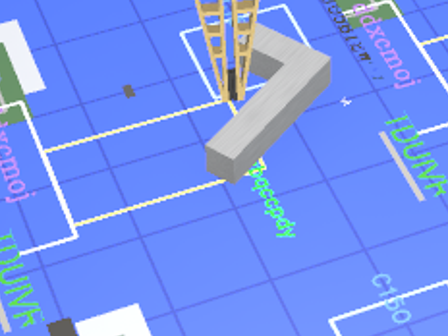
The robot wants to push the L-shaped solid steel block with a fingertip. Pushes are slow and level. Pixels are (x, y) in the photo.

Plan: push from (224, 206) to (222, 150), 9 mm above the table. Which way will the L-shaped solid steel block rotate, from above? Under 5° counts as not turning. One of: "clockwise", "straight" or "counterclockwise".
clockwise
